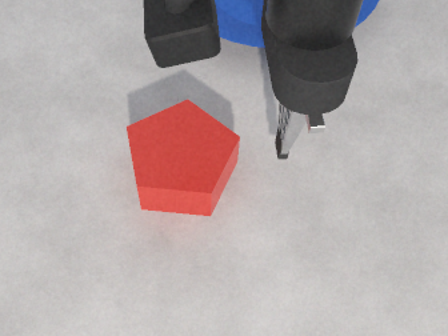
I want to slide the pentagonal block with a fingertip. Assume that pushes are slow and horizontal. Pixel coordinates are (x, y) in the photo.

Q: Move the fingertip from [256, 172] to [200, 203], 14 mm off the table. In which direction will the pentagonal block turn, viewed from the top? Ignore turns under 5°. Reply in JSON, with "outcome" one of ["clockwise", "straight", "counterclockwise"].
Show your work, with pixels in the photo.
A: In the photo, it goes mostly left.
The center of mass is at [181, 160].
The push's line passes below the center of mass.
Pushing left, below the center of mass, turns it clockwise.
Answer: {"outcome": "clockwise"}
